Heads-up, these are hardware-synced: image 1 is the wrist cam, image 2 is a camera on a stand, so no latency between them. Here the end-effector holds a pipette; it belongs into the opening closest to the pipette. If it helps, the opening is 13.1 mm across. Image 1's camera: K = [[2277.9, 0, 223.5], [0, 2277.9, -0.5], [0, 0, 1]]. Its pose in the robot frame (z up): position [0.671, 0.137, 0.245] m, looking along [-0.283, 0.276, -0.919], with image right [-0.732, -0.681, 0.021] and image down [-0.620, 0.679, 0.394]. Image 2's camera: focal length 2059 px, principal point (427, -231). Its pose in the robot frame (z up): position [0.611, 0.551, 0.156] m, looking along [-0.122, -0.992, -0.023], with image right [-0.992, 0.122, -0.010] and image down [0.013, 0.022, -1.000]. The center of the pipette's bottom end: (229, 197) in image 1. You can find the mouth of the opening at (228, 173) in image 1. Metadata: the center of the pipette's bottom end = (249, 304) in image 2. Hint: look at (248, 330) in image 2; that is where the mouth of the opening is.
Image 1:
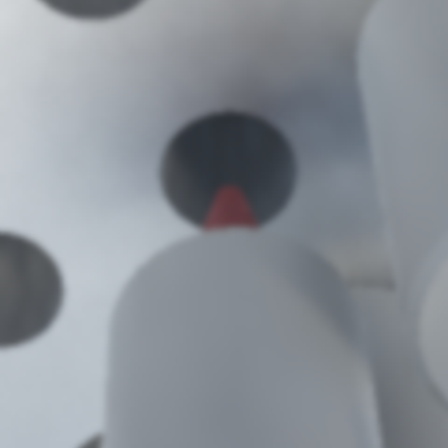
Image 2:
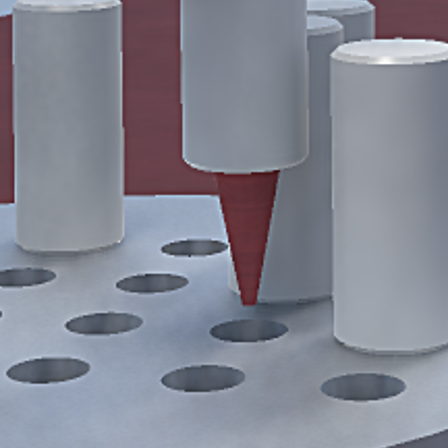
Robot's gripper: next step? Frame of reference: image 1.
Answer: It's lined up and straight, so guide it straight in.
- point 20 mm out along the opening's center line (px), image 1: (234, 281)
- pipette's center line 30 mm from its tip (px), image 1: (237, 373)
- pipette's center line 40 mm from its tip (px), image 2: (244, 66)
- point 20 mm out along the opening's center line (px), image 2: (247, 211)
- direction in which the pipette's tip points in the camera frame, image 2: [0.02, 1.00, 0.02]
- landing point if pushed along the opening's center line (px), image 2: (249, 330)
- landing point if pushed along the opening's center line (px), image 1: (228, 174)
